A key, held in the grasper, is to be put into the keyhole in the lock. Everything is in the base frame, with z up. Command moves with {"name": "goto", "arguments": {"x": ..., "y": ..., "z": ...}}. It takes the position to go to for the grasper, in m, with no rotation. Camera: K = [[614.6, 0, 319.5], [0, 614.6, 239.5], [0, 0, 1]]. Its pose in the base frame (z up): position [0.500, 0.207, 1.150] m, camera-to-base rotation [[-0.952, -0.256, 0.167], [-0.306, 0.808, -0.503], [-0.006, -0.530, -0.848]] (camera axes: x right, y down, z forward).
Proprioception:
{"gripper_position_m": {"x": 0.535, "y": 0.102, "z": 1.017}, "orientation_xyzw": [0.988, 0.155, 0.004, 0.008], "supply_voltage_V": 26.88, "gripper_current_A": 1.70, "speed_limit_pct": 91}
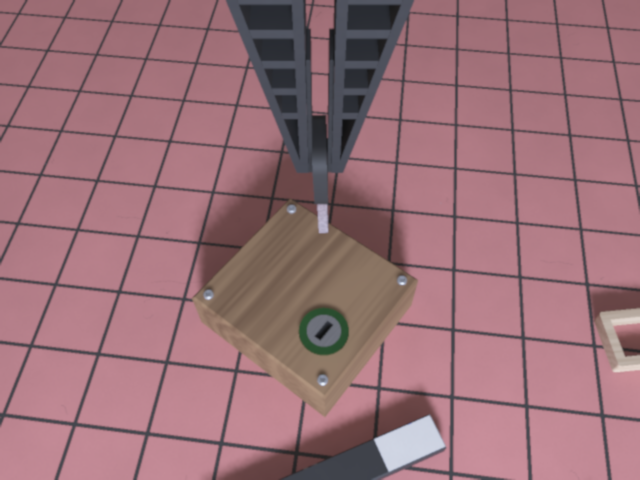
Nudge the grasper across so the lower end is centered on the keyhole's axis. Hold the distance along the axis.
{"name": "goto", "arguments": {"x": 0.535, "y": 0.102, "z": 1.017}}
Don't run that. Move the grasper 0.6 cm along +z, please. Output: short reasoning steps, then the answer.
Now at {"x": 0.535, "y": 0.102, "z": 1.017}
Move by {"x": 0.000, "y": 0.000, "z": 0.006}
x: 0.535 + 0.000 = 0.535
y: 0.102 + 0.000 = 0.102
z: 1.017 + 0.006 = 1.023
So: {"name": "goto", "arguments": {"x": 0.535, "y": 0.102, "z": 1.023}}
